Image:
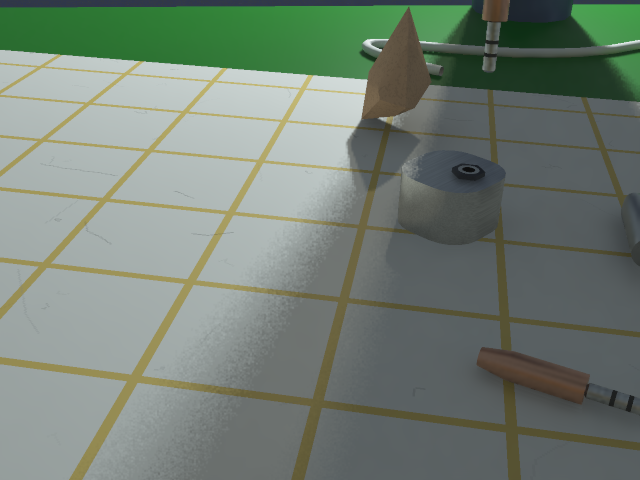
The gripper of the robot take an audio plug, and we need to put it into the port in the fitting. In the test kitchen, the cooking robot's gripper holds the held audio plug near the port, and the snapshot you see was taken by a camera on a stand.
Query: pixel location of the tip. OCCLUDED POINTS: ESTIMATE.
(488, 71)

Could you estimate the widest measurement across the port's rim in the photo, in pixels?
13 px

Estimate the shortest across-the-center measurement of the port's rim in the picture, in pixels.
5 px

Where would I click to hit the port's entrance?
(468, 169)

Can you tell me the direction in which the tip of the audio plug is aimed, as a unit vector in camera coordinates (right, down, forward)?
[-0.04, 0.92, 0.39]

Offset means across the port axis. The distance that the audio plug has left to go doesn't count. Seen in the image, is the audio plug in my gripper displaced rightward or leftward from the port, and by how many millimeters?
Rightward, 2 mm

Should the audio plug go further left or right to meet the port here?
left

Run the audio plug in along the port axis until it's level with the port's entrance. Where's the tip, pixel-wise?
(474, 172)

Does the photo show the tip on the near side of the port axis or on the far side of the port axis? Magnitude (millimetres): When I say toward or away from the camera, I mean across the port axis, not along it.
near side, 2 mm

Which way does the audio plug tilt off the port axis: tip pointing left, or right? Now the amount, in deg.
right, 1 degree

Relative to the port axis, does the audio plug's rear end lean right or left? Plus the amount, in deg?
left, 1 degree

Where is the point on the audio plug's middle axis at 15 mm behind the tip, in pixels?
(495, 16)

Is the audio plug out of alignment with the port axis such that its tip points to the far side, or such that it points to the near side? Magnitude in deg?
near side, 6 degrees

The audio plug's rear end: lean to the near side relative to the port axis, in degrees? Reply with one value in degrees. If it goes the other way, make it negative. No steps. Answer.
-6

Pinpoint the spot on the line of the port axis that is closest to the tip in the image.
(481, 69)
